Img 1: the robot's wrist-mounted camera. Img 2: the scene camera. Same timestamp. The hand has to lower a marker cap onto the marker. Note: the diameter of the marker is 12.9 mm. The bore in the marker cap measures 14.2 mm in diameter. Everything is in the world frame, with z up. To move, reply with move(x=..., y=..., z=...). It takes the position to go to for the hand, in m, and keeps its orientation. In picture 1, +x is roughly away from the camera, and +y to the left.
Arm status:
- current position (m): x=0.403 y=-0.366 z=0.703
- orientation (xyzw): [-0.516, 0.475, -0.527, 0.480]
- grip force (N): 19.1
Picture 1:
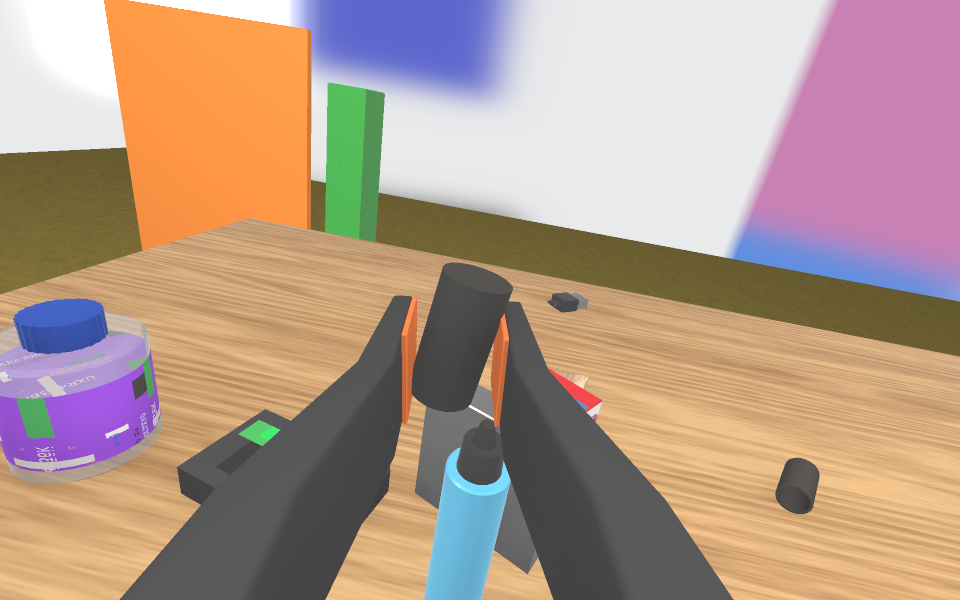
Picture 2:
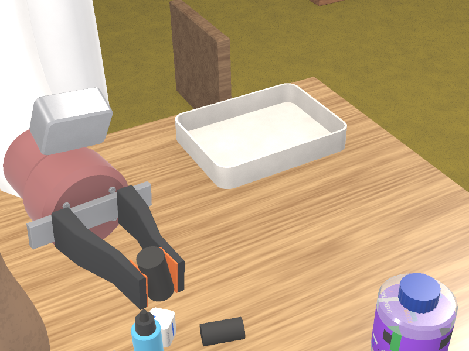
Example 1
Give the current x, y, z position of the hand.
x=0.403 y=-0.366 z=0.703
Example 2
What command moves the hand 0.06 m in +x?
move(x=0.463, y=-0.366, z=0.703)
